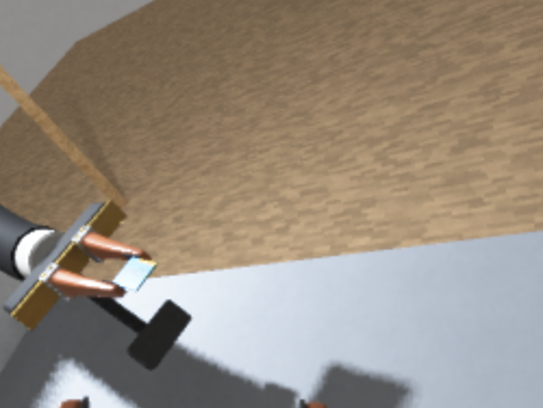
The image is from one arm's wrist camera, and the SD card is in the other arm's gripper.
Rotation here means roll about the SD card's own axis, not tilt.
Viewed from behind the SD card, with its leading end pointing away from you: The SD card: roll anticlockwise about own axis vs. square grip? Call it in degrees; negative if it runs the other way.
0

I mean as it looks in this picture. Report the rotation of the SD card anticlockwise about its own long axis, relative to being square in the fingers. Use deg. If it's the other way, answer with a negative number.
0
